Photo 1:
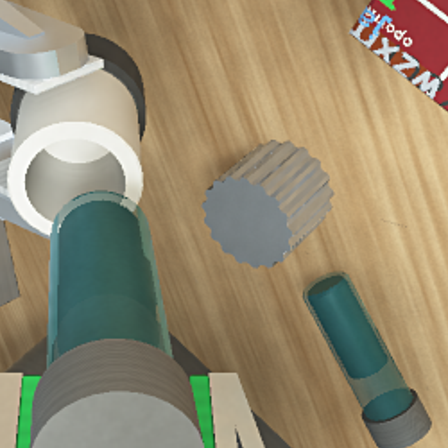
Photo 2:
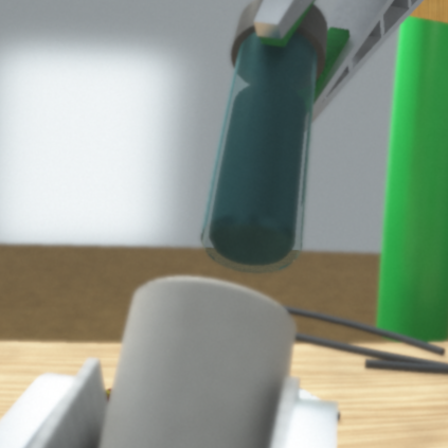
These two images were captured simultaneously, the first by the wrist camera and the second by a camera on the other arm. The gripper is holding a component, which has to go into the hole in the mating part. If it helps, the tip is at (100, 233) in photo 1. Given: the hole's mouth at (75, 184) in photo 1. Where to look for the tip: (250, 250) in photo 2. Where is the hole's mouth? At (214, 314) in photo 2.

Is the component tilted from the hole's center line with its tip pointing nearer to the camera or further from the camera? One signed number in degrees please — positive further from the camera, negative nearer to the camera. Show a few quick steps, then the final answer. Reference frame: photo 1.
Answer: If it were straight, the component would be seen about 31° from end-on
It's seen about 27° from end-on
Its back end leans 31 - 27 = 4° nearer to the camera, so its tip points further from the camera
Answer: 4
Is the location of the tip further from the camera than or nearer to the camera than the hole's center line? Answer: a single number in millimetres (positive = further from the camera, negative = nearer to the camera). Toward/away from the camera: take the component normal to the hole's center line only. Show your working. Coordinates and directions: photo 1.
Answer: Photo 1: tip at (100, 233), hole at (75, 184)
Photo 2: tip at (250, 250), hole at (214, 314)
Let g be the gap along the axis, d the offset away from photo 1's camera, and s the offset to the right in photo 1
s ≈ 3.8 mm
In photo 1 it looks 6.7 mm out along the axis: 0.48 g + 0.88 d - 0.02 s = 6.7
In photo 2 it looks 9.4 mm out along the axis: 0.93 g + 0.15 d - 0.34 s = 9.4
Solving: g = 11.2 mm, d = 1.6 mm
Answer: 1.6
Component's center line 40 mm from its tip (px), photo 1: (113, 409)
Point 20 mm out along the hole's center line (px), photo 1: (71, 256)
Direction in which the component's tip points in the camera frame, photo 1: [-0.05, -0.37, 0.93]
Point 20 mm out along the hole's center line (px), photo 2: (243, 181)
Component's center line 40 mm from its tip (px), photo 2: (277, 58)
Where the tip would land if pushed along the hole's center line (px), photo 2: (235, 327)
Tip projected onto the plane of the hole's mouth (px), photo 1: (100, 193)
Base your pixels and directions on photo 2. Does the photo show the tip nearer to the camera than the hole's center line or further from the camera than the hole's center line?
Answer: Further
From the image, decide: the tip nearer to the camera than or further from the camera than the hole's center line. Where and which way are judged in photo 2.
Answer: Further
